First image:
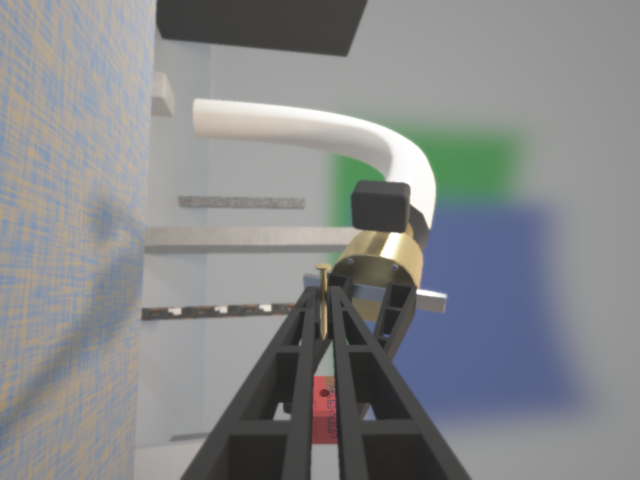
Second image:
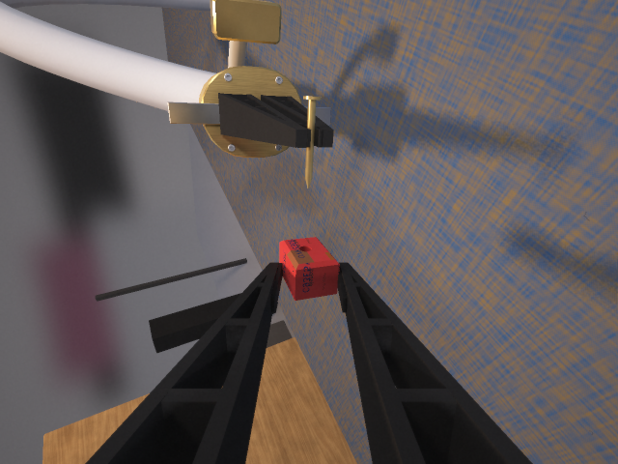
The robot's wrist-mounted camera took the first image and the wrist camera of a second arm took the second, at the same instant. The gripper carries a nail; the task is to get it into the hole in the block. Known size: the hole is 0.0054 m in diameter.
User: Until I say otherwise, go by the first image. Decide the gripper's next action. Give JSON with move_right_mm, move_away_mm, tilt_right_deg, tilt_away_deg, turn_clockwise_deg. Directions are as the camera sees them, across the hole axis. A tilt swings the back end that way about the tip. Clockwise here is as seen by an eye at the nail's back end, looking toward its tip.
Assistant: {"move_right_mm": 0.0, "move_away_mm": 0.0, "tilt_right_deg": 0, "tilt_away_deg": 0, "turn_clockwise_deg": 0}
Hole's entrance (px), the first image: (324,392)
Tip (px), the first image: (323,339)
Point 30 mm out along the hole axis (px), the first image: (323,333)
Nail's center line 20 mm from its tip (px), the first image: (323,297)
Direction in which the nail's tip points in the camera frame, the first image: [0.01, 0.97, 0.23]
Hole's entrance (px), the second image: (305,248)
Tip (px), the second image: (308,188)
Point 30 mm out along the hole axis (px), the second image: (308,181)
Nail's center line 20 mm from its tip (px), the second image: (310,136)
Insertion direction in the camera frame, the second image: [-0.04, 0.92, 0.40]
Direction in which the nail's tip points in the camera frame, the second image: [-0.04, 0.92, 0.40]
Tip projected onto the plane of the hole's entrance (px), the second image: (305,248)
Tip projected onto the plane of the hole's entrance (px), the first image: (324,392)
